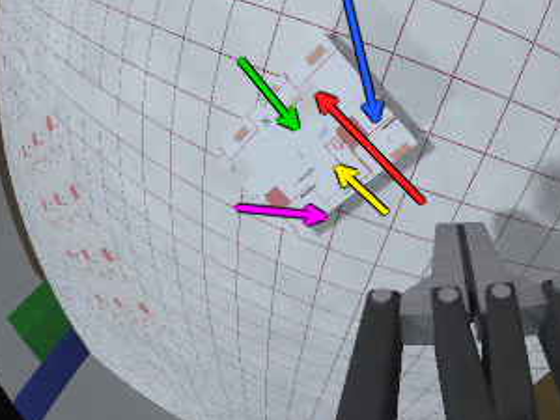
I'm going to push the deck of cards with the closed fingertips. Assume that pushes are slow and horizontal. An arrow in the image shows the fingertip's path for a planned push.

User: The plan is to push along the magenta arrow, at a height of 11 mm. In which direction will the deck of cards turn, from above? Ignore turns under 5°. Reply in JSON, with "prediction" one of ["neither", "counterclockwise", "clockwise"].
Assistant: {"prediction": "counterclockwise"}
